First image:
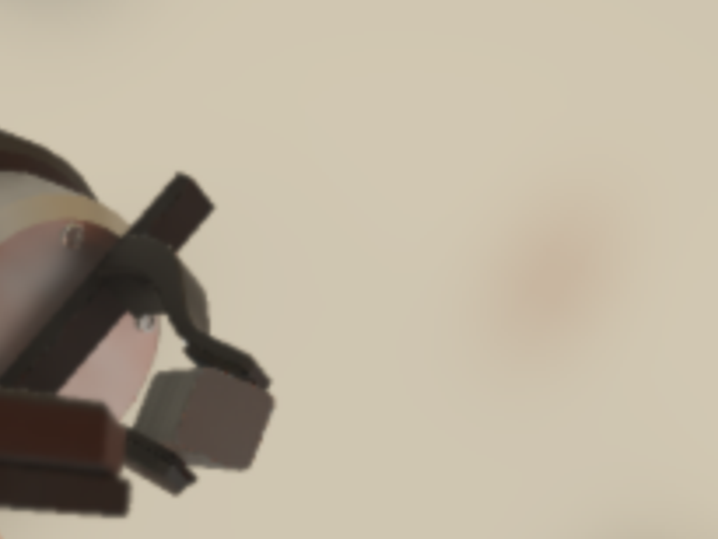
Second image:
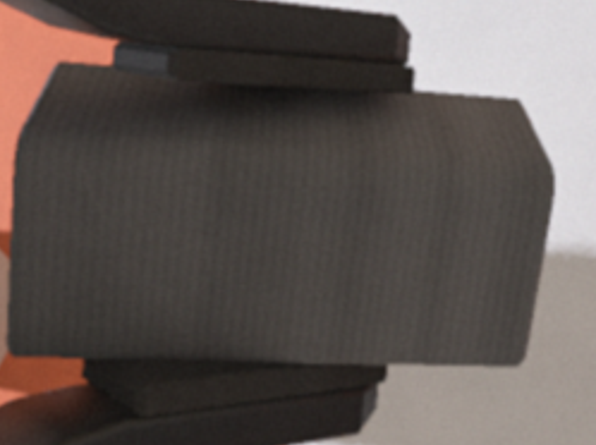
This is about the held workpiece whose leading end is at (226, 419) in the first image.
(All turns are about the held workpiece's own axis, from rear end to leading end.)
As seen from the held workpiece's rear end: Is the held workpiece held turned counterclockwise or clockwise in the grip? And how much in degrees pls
18° clockwise

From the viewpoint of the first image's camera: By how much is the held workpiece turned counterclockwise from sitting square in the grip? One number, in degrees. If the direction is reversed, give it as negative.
18
